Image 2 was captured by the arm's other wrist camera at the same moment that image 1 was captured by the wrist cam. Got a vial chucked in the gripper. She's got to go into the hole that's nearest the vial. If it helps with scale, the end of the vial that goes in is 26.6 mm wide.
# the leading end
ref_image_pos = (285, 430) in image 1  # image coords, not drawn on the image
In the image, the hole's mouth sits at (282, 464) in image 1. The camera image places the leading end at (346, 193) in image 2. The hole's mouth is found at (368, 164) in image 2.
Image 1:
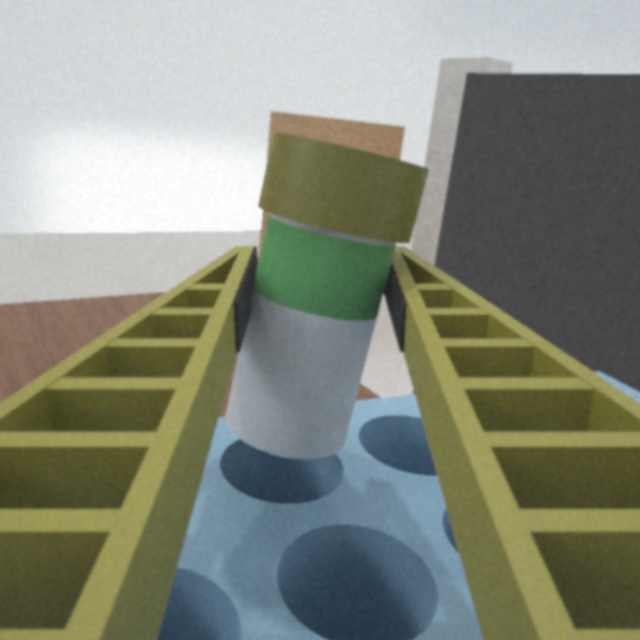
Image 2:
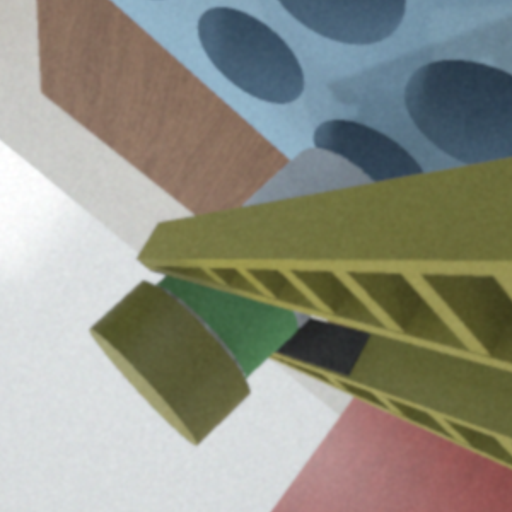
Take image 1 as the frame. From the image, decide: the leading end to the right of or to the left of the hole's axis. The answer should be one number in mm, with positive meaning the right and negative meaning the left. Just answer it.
0
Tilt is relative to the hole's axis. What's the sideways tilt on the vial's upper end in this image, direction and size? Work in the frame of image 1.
Right, 7°
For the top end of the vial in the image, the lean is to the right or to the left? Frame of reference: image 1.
right
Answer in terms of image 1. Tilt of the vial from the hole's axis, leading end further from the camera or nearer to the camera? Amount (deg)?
nearer, 5°
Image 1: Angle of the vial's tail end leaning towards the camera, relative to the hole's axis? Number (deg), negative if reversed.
-5
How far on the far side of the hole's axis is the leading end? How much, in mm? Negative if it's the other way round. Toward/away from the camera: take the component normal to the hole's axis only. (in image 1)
0
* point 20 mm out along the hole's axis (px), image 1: (291, 381)
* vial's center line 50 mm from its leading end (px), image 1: (337, 206)
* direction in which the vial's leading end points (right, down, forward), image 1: [-0.23, 0.96, 0.18]
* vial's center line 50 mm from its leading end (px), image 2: (180, 349)
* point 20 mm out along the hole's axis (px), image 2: (315, 233)
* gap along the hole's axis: 8 mm
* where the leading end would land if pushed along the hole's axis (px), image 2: (368, 165)
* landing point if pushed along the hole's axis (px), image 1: (281, 463)
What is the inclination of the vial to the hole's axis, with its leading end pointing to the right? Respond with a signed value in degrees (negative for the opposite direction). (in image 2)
8
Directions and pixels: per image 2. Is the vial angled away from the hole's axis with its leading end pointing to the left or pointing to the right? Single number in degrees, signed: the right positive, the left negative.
8
